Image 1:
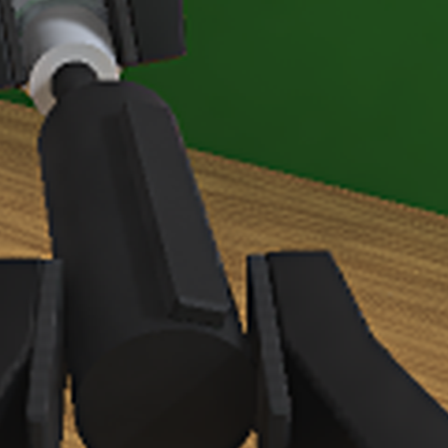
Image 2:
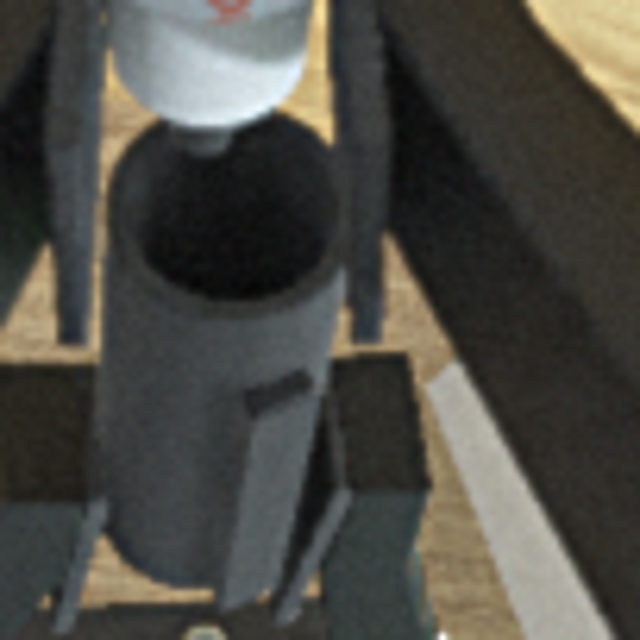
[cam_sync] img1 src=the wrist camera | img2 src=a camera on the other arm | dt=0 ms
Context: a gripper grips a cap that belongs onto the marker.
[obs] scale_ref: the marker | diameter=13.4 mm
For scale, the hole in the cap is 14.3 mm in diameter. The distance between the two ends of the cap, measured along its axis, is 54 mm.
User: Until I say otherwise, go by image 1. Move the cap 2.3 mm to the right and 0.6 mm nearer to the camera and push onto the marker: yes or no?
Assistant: No. That move goes the wrong way. Tilt the cap's back end 3.2° nearer to the camera, pivoting on its leading end. Shift the cap 2.3 mm to the left and 0.6 mm nearer to the camera. Then push it straight on.
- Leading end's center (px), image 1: (108, 142)
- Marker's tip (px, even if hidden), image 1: (81, 110)
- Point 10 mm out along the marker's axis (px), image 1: (89, 141)
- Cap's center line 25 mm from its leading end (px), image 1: (132, 247)
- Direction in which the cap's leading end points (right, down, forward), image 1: [-0.12, -0.49, 0.86]
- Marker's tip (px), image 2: (201, 127)
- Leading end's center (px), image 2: (232, 207)
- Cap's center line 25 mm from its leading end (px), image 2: (212, 361)
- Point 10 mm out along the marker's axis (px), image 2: (197, 209)
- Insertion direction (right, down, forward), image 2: [0.03, -0.63, -0.77]
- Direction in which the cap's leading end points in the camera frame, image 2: [0.05, -0.59, -0.81]
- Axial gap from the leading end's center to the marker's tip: 10.4 mm
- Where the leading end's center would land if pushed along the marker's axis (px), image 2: (238, 122)
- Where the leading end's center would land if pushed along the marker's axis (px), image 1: (99, 110)
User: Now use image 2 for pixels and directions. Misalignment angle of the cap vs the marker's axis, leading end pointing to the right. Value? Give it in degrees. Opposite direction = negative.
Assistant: +1.3
